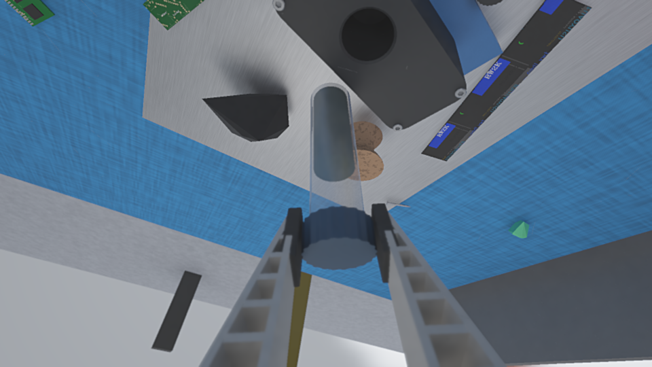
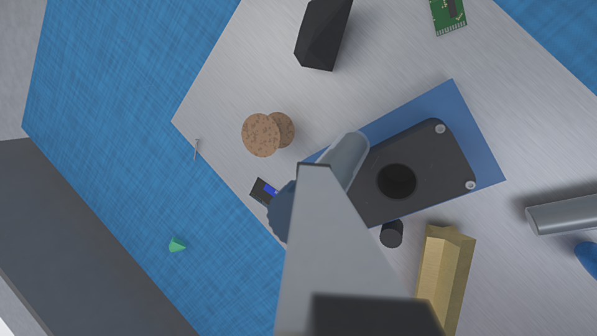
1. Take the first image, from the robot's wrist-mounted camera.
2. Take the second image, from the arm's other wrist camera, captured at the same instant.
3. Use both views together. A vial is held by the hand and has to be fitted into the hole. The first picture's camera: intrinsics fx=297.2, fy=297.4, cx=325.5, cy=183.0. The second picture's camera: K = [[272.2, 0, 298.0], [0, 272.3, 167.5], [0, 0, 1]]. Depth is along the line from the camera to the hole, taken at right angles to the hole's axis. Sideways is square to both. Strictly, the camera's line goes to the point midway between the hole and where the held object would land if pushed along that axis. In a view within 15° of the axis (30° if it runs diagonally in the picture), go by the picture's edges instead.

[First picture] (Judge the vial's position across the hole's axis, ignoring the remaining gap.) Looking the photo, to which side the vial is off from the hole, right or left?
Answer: Left

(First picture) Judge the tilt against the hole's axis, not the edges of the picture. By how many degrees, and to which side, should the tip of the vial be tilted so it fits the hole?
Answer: 8.9° to the right

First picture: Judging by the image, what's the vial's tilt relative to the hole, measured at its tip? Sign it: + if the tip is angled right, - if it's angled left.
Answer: -8.9°

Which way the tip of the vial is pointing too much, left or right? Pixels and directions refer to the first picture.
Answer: It points too much to the left.

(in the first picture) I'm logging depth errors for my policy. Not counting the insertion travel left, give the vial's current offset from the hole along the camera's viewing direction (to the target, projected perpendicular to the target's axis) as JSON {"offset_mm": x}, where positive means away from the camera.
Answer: {"offset_mm": 41.7}

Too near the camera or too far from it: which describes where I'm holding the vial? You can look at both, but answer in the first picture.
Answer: Too far from it.

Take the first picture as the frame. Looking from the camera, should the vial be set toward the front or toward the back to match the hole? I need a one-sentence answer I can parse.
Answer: It should be set toward the front.
